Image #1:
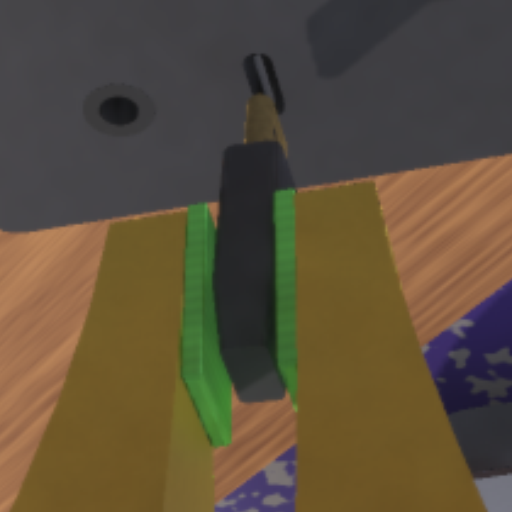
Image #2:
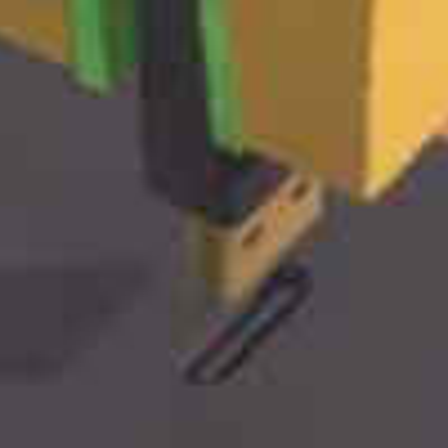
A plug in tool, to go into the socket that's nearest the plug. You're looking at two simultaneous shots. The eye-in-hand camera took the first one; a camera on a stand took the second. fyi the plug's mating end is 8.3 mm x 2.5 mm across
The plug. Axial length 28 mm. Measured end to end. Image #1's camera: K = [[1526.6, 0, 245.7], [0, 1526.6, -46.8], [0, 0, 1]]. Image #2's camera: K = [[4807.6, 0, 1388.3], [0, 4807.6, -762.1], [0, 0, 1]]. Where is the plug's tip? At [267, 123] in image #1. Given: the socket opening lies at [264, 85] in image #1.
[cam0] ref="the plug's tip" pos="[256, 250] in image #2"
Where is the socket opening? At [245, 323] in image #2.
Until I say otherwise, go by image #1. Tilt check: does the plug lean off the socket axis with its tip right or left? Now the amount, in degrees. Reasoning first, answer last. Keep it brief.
Tip at [267, 123]
20 mm back along its center line: [257, 293]
If it were straight, that would be at [269, 290]
The difference has a component of 12.2 px left
At about 11.78 px/mm, that's 12.2 / 11.78 = 1.0 mm
Its tail end leans asin(1.0 / 20) = 3° that way, so its tip points right
So: Right, 3 deg

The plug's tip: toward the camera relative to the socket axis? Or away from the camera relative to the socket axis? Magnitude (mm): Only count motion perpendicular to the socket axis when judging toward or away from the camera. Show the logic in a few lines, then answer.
Image #1: tip at [267, 123], socket at [264, 85]
Image #2: tip at [256, 250], socket at [245, 323]
Let g be the gap along the axis, d the offset away from image #1's camera, and s the offset to the right in image #1
s ≈ 0.2 mm
In image #1 it looks 3.6 mm out along the axis: 0.69 g + 0.72 d = 3.6
In image #2 it looks 0.8 mm across the axis (right is positive): 0.81 d - 0.58 s = 0.8
Solving: g = 4.0 mm, d = 1.1 mm
So: Away, 1.1 mm

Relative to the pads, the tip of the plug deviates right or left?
Right

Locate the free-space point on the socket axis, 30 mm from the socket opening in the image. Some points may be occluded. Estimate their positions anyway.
[267, 341]

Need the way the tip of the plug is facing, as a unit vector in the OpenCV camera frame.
[0.05, -0.64, 0.77]

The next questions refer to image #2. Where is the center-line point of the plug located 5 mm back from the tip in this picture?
[255, 177]

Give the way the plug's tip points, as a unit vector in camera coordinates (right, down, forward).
[-0.12, 0.81, 0.58]

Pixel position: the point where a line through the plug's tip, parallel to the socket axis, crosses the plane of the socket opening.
[262, 306]

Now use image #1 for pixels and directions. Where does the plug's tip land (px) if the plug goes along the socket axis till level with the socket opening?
[267, 94]

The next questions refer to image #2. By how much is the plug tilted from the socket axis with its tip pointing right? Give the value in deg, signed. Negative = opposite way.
-3
